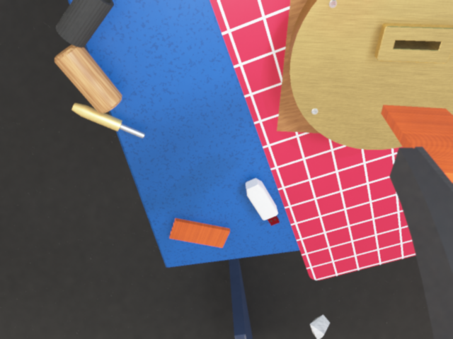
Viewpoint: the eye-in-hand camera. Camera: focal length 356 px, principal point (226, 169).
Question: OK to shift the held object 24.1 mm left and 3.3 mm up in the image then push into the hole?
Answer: No. That move goes the wrong way. Swing the held object's tail end 5 degrees down in the image, pivoting on its tip. Move the held object 24.1 mm right and 3.3 mm up in the image. Then guide it straight in.
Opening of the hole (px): (417, 45)
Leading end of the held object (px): (412, 110)
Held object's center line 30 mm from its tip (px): (443, 146)
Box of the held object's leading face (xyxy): [380, 104, 445, 117]
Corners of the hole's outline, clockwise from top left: (395, 40), (441, 41), (438, 50), (393, 48)
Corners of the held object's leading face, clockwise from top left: (382, 104), (445, 108), (442, 117), (380, 113)
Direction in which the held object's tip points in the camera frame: [0.13, -0.51, 0.85]
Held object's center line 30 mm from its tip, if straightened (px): (442, 153)
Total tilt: 5 degrees
